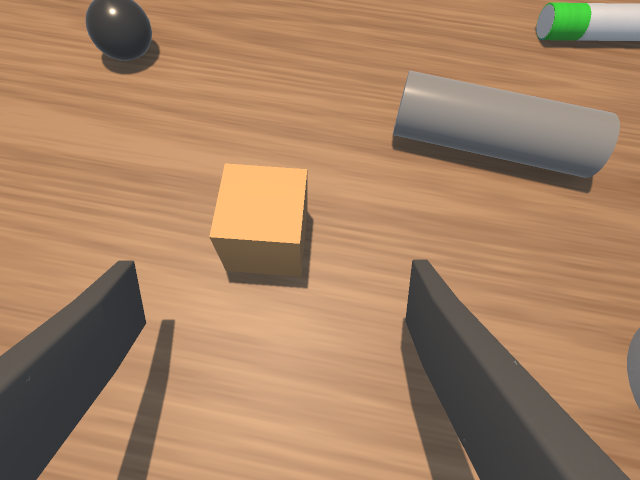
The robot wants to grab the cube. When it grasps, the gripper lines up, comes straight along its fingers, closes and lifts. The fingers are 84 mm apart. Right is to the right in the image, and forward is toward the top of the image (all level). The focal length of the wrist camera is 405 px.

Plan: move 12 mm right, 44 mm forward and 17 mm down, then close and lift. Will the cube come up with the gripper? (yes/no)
yes

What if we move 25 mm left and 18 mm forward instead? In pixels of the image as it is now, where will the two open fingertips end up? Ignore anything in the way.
(73, 239) and (328, 239)

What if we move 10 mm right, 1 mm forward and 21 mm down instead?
(189, 310) and (421, 308)

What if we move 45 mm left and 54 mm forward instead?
(44, 153) and (274, 154)
